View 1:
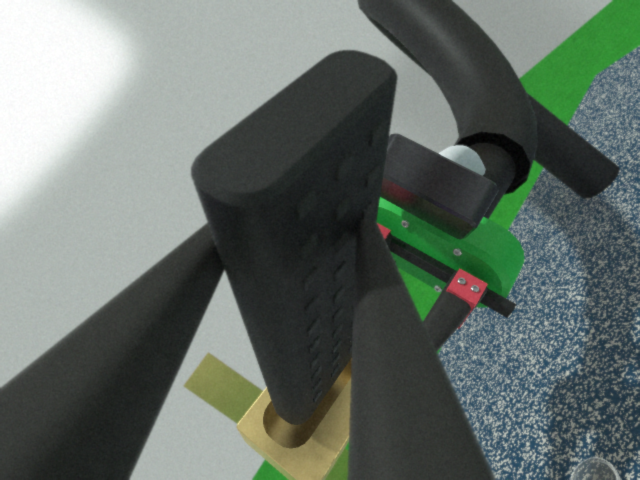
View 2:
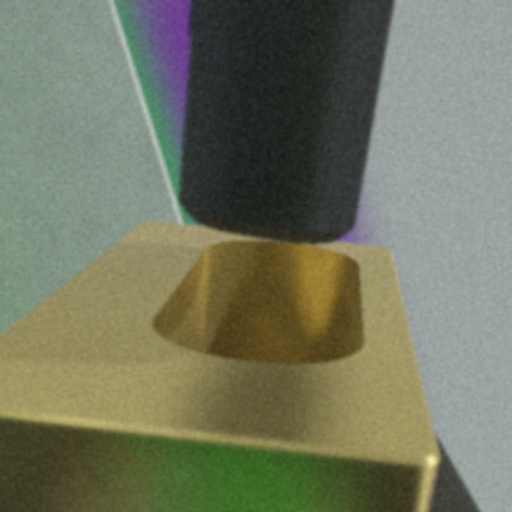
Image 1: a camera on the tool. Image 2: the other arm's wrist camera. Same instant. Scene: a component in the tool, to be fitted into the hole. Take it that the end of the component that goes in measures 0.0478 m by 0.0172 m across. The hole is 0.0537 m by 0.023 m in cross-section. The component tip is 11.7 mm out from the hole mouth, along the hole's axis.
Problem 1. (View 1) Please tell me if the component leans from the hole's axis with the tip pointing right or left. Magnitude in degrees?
right, 2°
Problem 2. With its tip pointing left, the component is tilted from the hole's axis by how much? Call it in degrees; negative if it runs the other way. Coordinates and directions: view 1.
-2
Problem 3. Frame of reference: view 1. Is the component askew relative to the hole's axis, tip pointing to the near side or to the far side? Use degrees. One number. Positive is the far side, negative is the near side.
-1
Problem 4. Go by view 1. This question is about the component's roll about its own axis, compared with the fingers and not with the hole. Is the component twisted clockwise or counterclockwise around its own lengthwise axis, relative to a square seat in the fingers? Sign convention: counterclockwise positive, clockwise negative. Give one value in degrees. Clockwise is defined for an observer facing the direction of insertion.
-30
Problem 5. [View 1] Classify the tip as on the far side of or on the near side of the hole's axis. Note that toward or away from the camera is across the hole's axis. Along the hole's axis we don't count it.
far side
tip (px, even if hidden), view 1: (317, 372)
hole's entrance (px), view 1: (312, 388)
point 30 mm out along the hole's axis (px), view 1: (312, 365)
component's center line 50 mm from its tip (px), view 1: (315, 320)
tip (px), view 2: (279, 199)
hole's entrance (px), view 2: (272, 287)
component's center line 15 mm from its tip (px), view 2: (297, 57)
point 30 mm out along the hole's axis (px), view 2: (296, 23)
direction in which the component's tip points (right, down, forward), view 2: [-0.14, 0.89, 0.44]
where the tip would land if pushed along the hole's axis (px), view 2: (270, 296)
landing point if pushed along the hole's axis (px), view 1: (317, 381)
